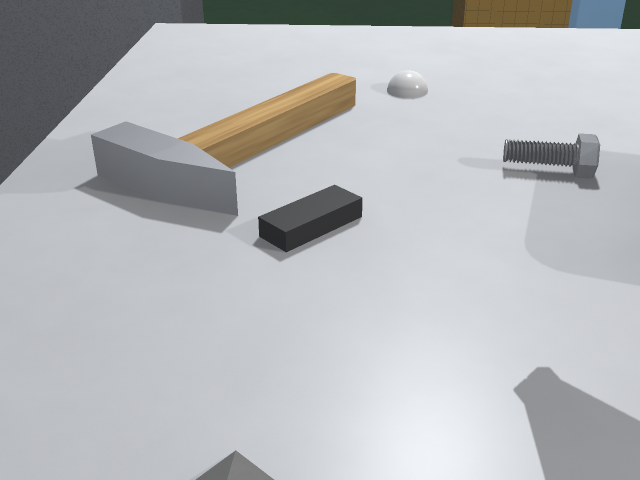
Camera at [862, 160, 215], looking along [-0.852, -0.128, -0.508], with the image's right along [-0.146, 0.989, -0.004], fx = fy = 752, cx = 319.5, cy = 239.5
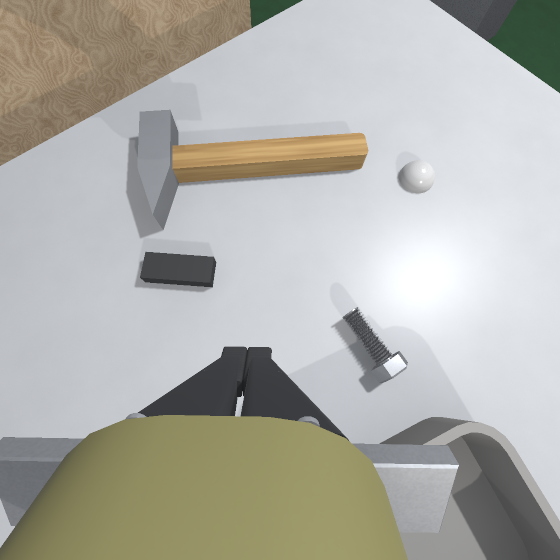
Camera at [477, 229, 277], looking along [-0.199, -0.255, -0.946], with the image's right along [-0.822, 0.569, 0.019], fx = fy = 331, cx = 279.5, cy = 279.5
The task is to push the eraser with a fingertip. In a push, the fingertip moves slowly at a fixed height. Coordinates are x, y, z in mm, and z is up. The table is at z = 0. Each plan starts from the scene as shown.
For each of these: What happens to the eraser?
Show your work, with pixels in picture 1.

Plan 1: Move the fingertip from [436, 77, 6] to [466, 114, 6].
Center of mass: [311, 216]
Path: [290, 177] to [342, 203]
Looking along the push, its line passes 26 mm left of the center of mass.
Pushing on the left turns it clockwise.
Answer: It slides, and turns clockwise by about 35° (seen from above).

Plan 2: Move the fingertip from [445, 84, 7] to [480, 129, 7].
Center of mass: [311, 216]
Path: [298, 181] to [364, 213]
Looking along the push, its line passes 24 mm left of the center of mass.
Pushing on the left turns it clockwise.
Answer: It slides, and turns clockwise by about 60° (seen from above).

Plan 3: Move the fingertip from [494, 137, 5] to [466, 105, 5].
Center of mass: [311, 216]
Path: [376, 230] to [326, 203]
Looking along the push, its line passes 20 mm right of the center of mass.
Pushing on the right turns it counterclockwise.
Answer: It slides, and turns counterclockwise by about 35° (seen from above).
